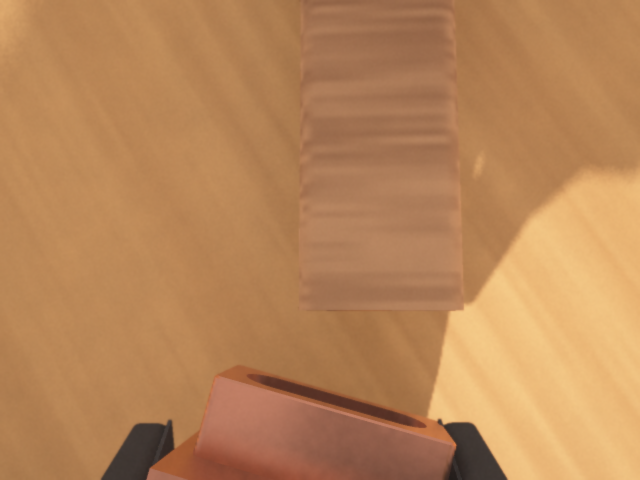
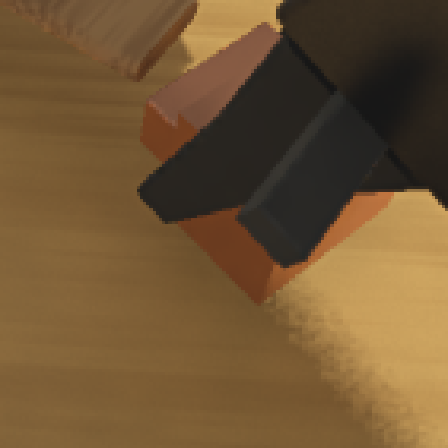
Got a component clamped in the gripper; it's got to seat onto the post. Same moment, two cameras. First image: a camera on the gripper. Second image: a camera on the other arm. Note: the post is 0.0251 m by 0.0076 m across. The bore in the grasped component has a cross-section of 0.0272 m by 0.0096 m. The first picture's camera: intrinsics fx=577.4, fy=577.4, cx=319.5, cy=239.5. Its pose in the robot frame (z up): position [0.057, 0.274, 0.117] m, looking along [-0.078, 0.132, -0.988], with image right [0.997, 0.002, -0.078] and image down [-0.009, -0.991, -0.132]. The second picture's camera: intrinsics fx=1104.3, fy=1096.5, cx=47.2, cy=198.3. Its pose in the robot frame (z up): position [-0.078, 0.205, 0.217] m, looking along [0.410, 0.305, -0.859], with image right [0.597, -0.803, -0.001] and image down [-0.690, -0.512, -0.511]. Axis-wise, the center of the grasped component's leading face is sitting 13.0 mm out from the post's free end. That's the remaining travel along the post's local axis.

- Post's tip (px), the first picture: [380, 310]
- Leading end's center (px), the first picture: [335, 399]
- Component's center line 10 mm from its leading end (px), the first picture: [317, 468]
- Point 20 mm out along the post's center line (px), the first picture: [382, 446]
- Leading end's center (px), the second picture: [202, 81]
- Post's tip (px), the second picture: [167, 41]
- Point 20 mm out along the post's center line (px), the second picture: [245, 85]
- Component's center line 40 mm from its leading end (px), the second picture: [340, 210]
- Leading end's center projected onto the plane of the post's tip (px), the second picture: [150, 52]
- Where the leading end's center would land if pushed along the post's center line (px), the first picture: [335, 310]
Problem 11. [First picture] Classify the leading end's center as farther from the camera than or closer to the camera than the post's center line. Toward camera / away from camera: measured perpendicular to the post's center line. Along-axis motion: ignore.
Closer
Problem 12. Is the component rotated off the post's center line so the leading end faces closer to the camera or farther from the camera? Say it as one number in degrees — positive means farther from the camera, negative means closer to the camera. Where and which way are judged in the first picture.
-1
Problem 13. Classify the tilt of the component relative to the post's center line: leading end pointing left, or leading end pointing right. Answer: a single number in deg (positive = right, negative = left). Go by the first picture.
15
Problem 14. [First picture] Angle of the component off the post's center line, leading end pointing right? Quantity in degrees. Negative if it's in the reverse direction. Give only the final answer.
15
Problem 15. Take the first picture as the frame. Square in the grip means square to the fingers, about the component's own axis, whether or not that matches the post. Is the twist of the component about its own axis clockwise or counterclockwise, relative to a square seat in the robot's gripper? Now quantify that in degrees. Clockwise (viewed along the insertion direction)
Counterclockwise, 5°
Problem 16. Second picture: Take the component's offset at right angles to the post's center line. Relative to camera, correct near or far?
Far
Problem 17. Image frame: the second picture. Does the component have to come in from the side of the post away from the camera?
No
